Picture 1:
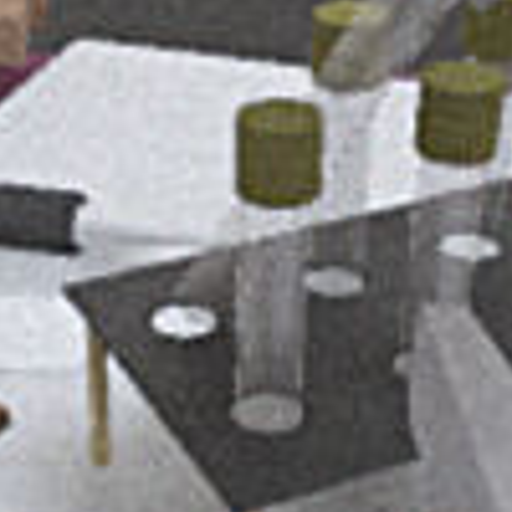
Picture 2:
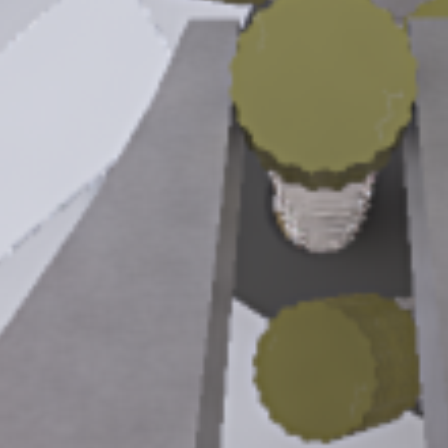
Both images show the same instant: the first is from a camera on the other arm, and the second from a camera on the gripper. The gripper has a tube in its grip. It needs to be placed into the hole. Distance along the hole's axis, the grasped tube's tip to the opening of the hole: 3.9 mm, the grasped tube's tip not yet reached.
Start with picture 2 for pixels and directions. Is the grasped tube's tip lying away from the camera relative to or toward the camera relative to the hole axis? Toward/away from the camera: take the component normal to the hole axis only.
toward

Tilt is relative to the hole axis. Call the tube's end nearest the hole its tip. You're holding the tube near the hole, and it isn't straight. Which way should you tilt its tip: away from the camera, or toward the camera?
toward

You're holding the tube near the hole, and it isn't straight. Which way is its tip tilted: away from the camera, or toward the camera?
away

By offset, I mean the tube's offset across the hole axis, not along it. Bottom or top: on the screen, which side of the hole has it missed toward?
bottom

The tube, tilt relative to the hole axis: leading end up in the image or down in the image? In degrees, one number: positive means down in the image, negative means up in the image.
+6

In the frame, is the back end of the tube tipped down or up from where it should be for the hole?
up
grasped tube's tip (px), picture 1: (200, 308)
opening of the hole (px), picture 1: (184, 315)
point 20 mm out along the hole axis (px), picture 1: (184, 230)
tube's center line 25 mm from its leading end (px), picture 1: (258, 223)
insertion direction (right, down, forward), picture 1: [0.02, 0.83, 0.55]
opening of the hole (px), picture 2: (307, 204)
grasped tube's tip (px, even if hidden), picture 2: (323, 211)
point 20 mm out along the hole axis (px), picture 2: (239, 207)
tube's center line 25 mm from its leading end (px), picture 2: (323, 192)
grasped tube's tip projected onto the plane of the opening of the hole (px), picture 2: (335, 210)
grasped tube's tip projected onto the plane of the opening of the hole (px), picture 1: (199, 324)
